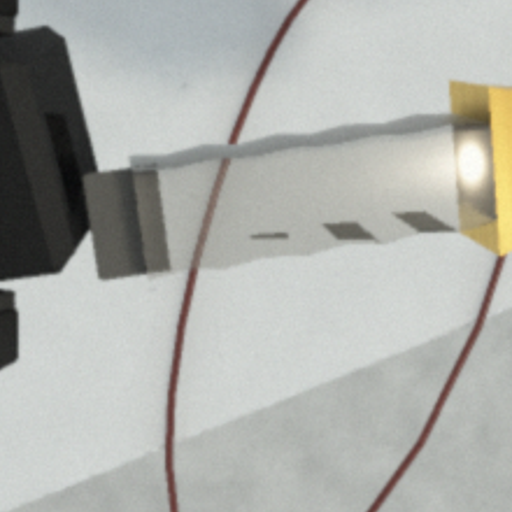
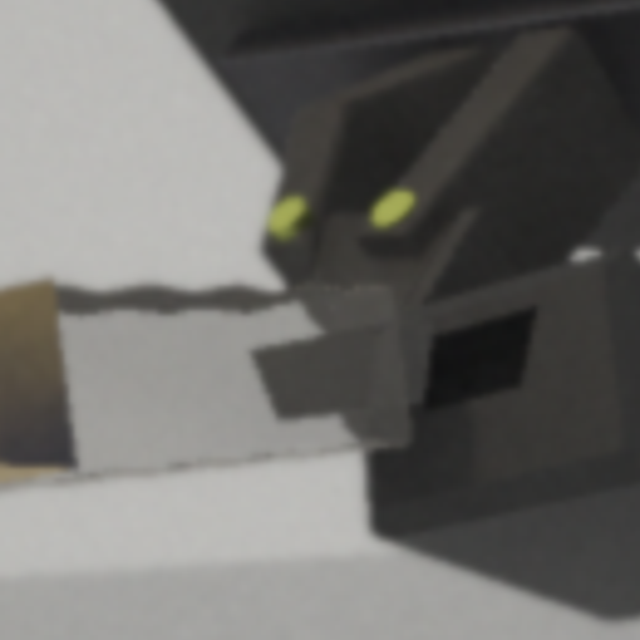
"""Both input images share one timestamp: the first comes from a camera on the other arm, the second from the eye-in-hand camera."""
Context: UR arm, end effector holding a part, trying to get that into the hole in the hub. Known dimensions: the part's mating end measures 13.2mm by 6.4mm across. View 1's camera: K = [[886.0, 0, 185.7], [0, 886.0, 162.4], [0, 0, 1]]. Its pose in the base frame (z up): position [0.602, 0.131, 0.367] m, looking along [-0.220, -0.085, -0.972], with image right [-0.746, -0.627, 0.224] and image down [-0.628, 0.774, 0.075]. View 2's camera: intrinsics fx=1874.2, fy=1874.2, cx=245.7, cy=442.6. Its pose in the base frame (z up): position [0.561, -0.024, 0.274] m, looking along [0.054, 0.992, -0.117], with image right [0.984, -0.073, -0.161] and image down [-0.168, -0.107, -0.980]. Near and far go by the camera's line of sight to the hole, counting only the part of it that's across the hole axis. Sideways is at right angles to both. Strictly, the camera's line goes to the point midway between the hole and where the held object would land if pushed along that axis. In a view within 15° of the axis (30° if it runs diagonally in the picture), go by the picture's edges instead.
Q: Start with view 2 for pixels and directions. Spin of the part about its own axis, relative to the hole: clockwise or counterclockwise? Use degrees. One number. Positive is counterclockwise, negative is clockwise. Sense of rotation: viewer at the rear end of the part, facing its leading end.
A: -6

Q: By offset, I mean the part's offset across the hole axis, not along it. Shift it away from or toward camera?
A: Toward

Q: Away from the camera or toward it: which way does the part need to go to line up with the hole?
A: toward

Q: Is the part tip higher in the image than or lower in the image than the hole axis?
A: Lower

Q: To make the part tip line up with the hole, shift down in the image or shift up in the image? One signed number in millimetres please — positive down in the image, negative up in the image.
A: -4

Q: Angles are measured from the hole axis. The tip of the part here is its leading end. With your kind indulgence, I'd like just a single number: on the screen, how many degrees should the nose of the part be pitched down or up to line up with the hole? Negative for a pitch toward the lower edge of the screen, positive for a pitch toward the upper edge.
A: -16°

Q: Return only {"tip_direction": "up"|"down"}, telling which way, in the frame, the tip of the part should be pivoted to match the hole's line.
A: {"tip_direction": "down"}
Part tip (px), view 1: [90, 222]
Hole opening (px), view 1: [66, 158]
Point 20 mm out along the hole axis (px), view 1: [226, 131]
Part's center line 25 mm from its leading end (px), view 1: [289, 192]
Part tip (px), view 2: [376, 372]
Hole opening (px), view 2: [469, 362]
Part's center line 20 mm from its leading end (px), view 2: [230, 380]
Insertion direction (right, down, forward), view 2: [0.58, 0.23, 0.78]
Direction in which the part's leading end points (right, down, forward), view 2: [0.62, -0.06, 0.78]
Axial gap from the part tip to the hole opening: 1 mm
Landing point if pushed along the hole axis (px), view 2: [384, 376]
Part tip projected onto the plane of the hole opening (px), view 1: [80, 223]

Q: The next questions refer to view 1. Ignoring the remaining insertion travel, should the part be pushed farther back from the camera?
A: No.

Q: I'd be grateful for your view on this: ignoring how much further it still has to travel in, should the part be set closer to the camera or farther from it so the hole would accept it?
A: closer
